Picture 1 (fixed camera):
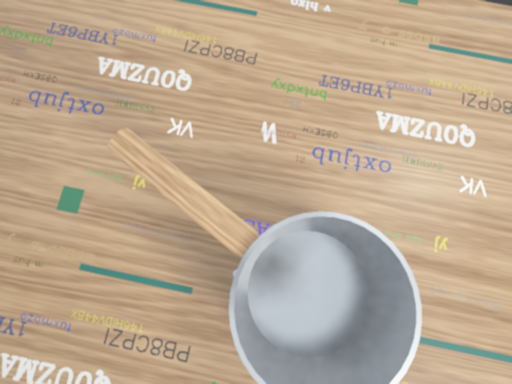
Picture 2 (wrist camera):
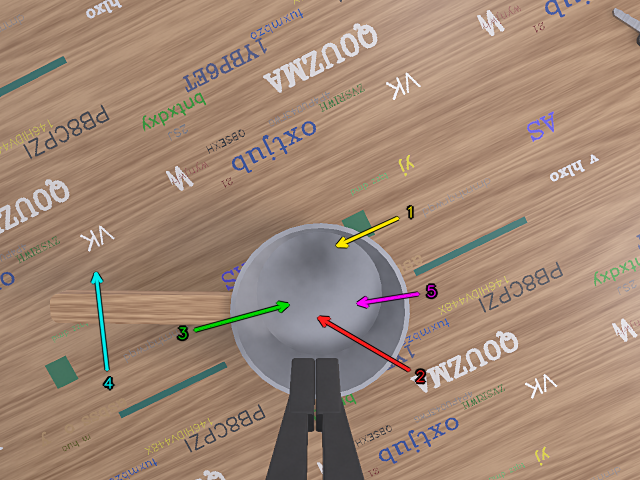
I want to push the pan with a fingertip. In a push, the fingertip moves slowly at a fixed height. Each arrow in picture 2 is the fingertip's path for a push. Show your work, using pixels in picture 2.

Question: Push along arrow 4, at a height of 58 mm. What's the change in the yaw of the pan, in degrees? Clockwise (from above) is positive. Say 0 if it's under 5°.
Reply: Center of mass: (309, 300)
Path: (107, 369) to (96, 273)
Looking along the push, its line passes 156 mm left of the center of mass.
Pushing on the left turns it clockwise.
Answer: 14
